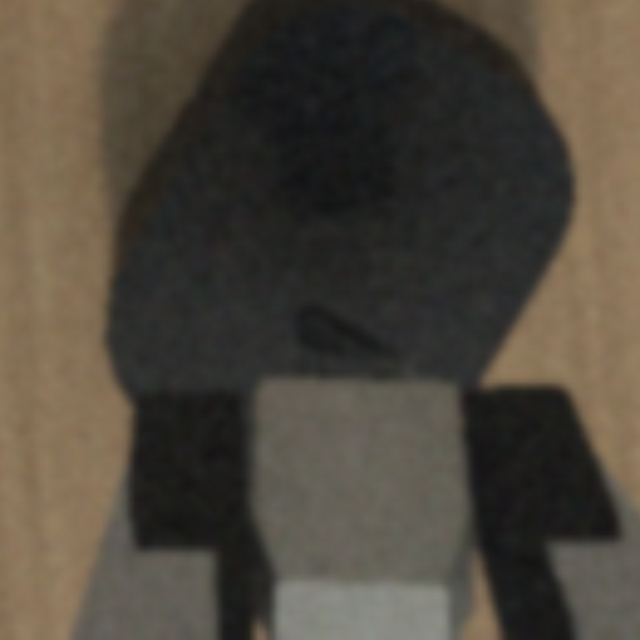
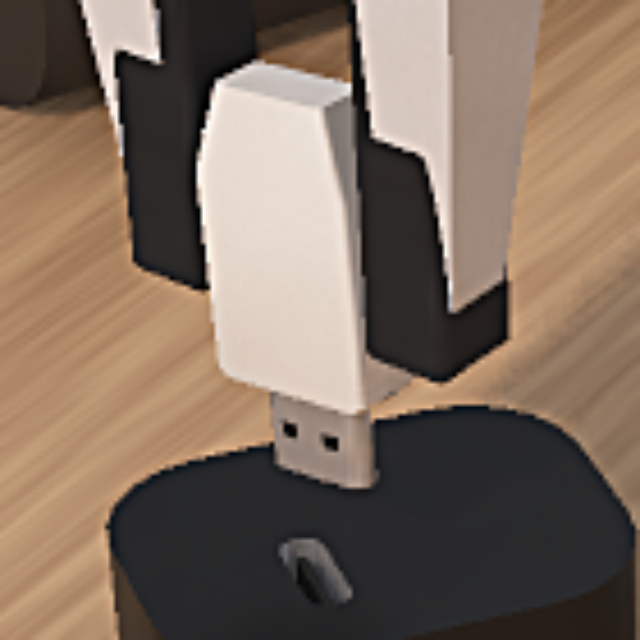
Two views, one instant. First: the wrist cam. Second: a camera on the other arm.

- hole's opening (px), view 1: (346, 346)
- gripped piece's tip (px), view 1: (355, 372)
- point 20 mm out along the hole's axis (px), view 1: (374, 511)
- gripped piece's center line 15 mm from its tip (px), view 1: (358, 492)
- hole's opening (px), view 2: (315, 571)
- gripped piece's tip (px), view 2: (326, 473)
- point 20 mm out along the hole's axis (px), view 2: (298, 316)
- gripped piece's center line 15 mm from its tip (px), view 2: (306, 269)
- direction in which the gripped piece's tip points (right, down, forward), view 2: [0.07, 0.81, 0.58]
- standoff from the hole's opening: 7 mm
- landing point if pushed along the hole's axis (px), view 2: (332, 560)
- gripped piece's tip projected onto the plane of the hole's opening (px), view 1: (346, 322)
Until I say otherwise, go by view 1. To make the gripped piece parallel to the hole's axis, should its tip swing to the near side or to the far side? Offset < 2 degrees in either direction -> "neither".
near side
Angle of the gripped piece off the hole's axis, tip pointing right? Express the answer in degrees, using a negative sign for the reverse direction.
+4
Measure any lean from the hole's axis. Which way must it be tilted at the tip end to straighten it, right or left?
left
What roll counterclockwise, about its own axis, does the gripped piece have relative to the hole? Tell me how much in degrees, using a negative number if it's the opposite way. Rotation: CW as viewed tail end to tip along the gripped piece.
+32
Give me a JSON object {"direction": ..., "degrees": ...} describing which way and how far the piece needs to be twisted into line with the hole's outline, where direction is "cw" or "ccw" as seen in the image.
{"direction": "cw", "degrees": 32}
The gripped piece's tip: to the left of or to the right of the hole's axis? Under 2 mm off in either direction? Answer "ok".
ok
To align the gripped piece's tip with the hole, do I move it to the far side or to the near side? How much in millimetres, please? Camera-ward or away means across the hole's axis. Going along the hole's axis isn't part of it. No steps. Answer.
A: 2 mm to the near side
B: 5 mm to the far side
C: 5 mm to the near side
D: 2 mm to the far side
D
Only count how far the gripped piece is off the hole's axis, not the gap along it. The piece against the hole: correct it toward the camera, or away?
away
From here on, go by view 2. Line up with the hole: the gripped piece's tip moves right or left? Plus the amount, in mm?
1 mm left
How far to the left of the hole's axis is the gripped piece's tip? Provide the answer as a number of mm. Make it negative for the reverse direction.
-1
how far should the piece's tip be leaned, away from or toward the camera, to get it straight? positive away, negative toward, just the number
+5°
